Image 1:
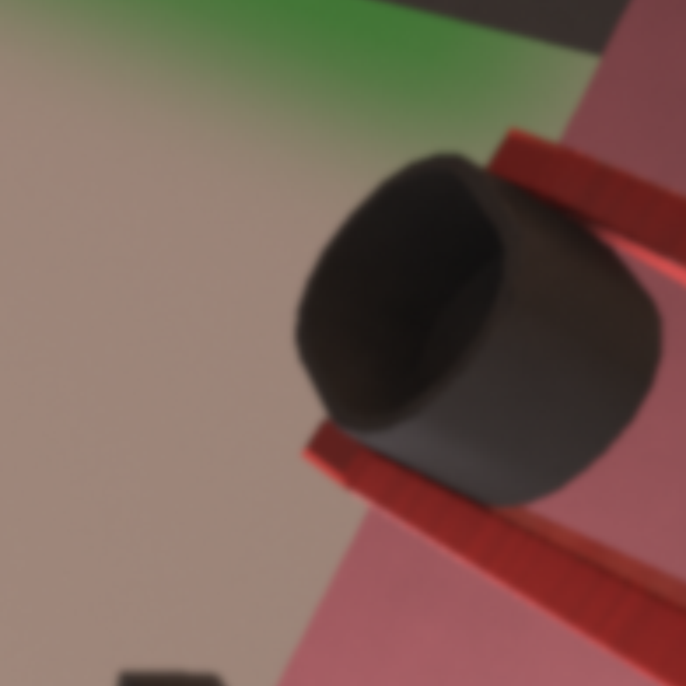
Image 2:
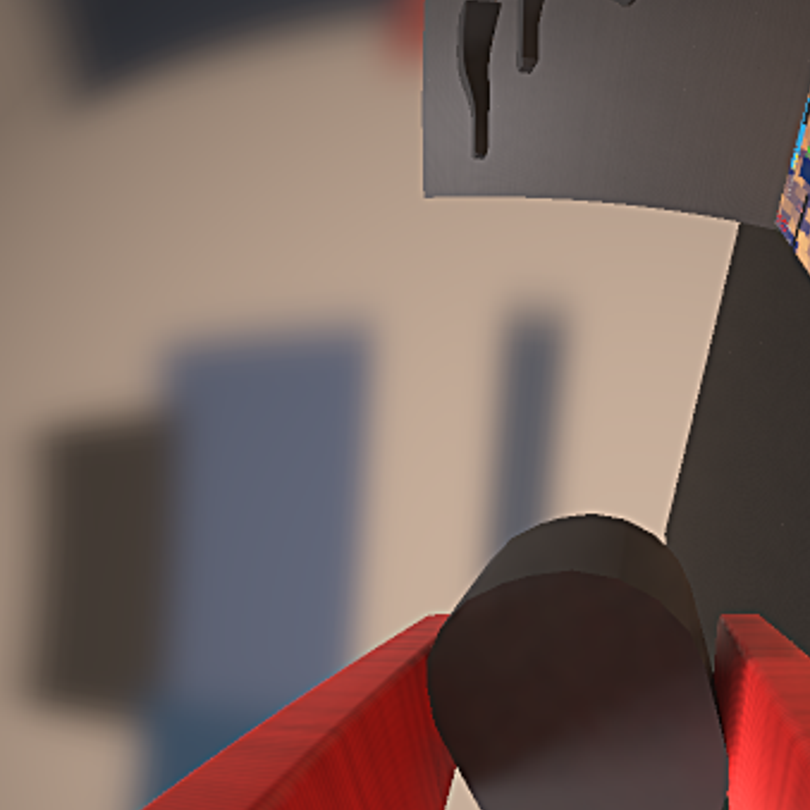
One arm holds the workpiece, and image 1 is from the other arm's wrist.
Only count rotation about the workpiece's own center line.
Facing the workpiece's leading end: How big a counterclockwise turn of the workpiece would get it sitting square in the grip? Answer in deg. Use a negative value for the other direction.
16
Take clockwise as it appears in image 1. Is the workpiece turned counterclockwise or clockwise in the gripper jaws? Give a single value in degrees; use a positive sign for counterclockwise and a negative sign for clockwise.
-16
